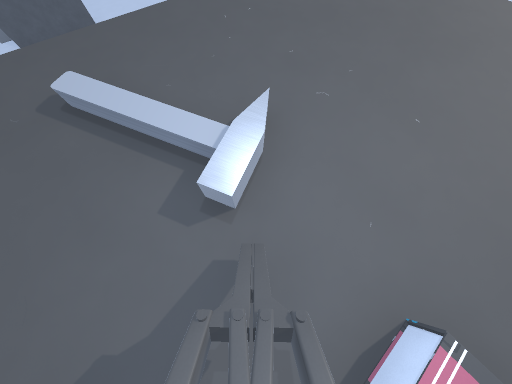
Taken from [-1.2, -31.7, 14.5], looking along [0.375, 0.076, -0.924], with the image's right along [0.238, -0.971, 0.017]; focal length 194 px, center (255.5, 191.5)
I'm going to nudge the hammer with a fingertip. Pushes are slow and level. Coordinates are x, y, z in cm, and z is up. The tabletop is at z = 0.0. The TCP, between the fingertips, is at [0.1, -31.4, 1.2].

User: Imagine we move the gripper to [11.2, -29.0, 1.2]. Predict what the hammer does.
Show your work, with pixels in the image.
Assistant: The push goes from [252, 249] to [257, 117].
In the image, it goes mostly up.
The center of mass is at [230, 148].
The push's line passes right of the center of mass.
Pushing up, right of the center of mass, turns it counterclockwise.
Answer: It slides, and turns counterclockwise by about 10° (seen from above).
